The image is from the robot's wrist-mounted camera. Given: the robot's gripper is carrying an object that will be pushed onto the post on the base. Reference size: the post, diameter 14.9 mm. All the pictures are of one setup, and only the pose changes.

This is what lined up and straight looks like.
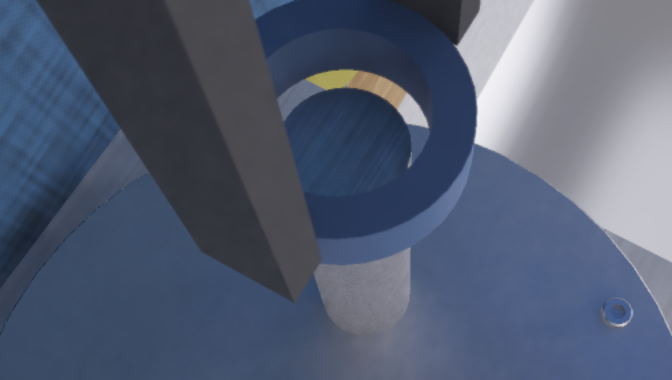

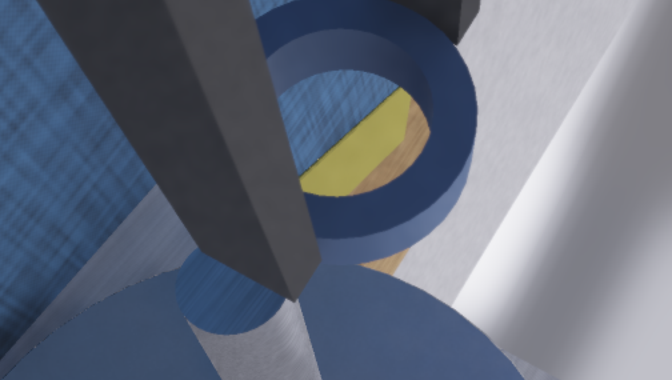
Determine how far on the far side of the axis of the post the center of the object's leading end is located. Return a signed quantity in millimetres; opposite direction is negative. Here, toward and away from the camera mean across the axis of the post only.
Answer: 1.1

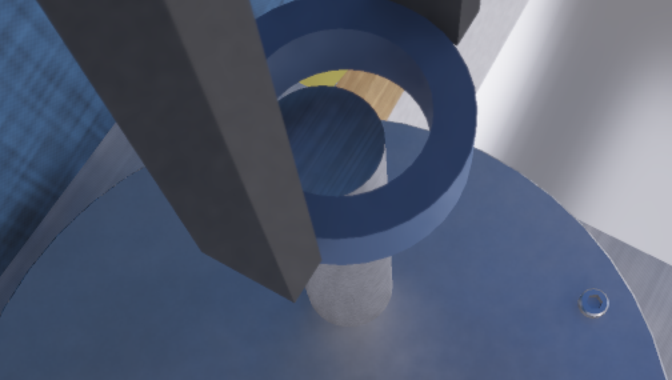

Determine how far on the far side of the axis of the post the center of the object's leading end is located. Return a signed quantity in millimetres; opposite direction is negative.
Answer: -3.0

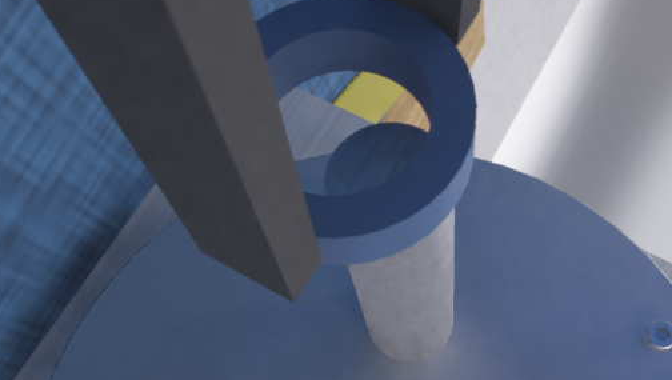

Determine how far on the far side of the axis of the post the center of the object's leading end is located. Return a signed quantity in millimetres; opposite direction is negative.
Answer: 3.0

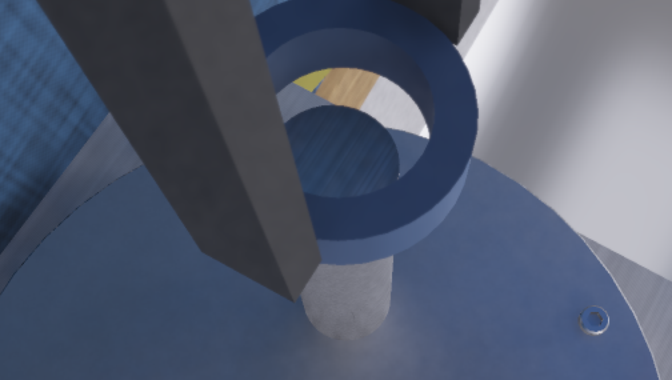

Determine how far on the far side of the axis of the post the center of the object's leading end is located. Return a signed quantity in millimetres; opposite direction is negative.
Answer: 1.7

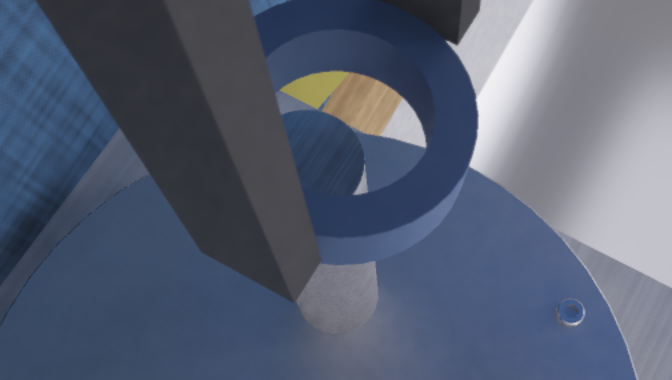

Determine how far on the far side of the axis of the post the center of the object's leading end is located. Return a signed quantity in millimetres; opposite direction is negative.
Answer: -4.3

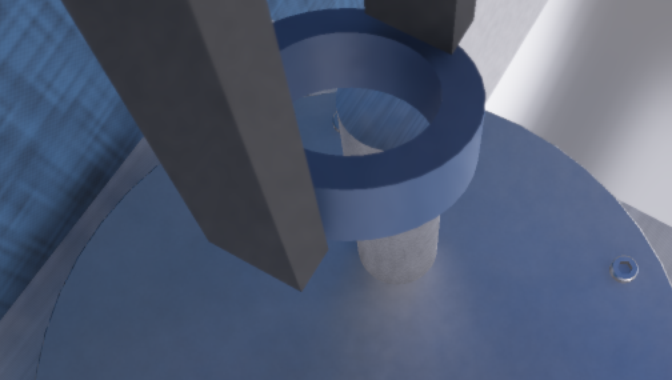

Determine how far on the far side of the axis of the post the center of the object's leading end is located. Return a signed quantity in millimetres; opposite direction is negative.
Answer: -12.6

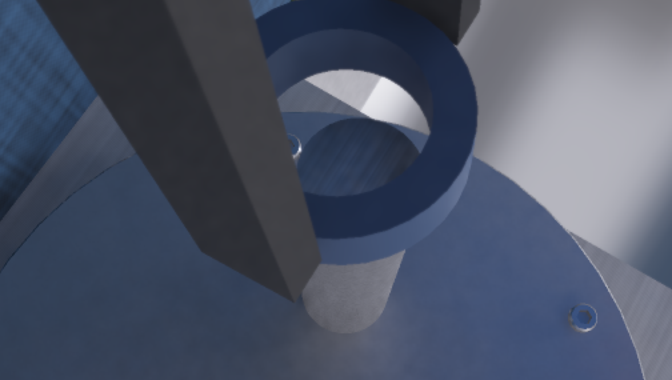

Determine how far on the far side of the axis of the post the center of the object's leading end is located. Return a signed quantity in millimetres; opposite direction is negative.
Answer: 2.2
